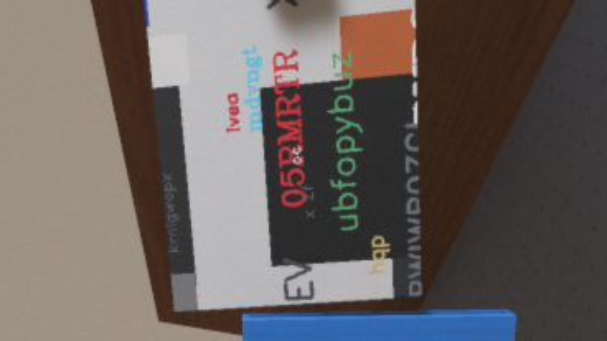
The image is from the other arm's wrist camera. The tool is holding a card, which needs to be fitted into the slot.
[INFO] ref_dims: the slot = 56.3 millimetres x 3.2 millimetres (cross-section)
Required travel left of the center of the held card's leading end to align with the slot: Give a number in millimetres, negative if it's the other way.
-18
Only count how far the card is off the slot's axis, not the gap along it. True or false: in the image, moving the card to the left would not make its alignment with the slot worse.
False
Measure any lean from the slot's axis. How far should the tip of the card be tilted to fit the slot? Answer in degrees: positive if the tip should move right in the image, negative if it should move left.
-4°
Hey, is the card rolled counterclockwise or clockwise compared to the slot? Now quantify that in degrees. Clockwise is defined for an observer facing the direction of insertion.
clockwise, 6°
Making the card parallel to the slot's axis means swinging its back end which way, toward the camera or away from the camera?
toward
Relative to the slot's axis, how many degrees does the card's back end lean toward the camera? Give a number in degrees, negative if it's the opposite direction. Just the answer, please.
-2
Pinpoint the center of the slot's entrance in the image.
(376, 313)
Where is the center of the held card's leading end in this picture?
(295, 304)
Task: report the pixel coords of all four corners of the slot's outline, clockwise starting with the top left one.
(248, 314), (503, 310), (507, 312), (248, 317)
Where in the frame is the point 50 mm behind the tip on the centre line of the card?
(280, 60)
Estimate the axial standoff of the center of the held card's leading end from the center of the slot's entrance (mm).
2 mm
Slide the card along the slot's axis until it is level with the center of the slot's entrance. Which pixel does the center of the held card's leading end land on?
(295, 315)
